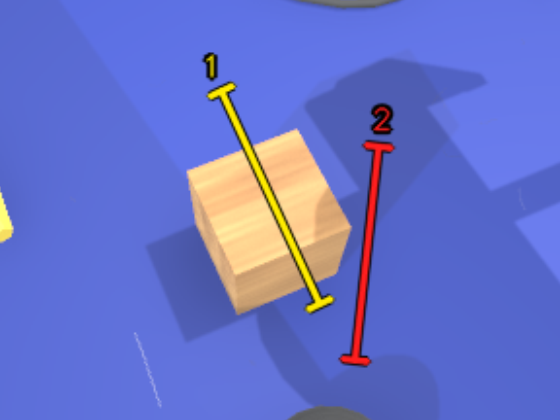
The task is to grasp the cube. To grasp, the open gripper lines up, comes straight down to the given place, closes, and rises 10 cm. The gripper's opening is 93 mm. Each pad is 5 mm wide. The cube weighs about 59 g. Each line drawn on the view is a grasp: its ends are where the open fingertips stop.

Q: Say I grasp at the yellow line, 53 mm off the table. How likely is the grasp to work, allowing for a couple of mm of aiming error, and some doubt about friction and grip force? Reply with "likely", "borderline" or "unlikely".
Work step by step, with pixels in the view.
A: Open fingertips: [221, 91] and [319, 304]
Way in: clear.
Between the pads: nothing. They close 7 mm short of it.
Answer: unlikely
